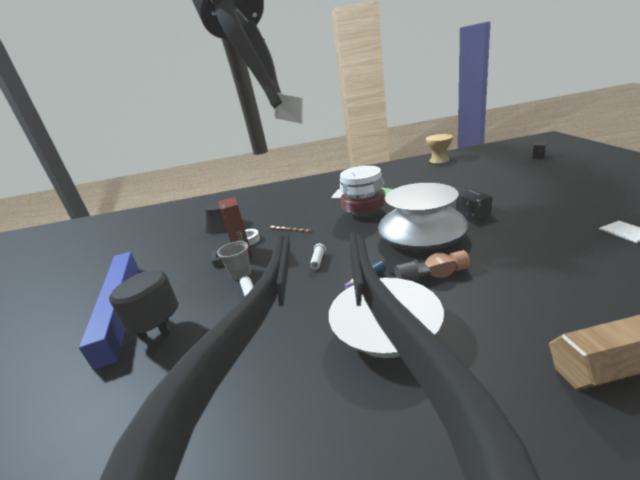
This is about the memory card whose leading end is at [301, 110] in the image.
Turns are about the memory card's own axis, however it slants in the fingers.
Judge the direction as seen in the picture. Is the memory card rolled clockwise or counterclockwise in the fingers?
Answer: Counterclockwise
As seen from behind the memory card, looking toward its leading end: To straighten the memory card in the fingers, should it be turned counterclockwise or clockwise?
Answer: Counterclockwise
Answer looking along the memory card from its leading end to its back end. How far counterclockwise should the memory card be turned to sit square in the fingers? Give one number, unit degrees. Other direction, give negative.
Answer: -32
